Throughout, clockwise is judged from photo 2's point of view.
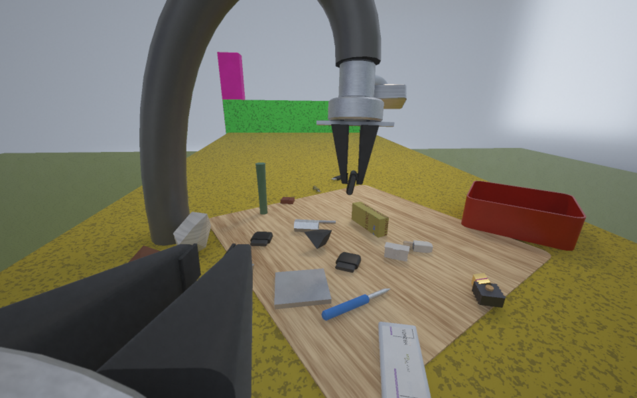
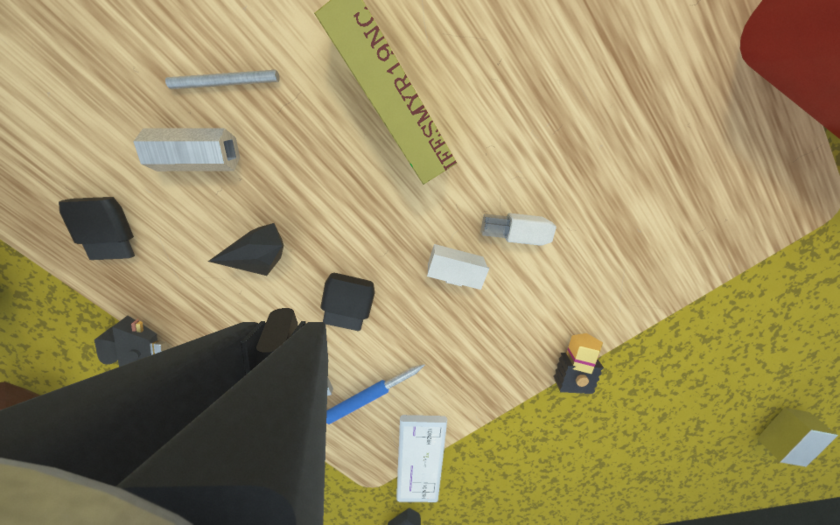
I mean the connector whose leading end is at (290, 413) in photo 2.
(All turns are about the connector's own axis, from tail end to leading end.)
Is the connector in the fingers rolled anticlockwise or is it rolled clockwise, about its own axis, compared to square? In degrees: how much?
Anticlockwise, 11 degrees

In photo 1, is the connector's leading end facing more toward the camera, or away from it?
Toward
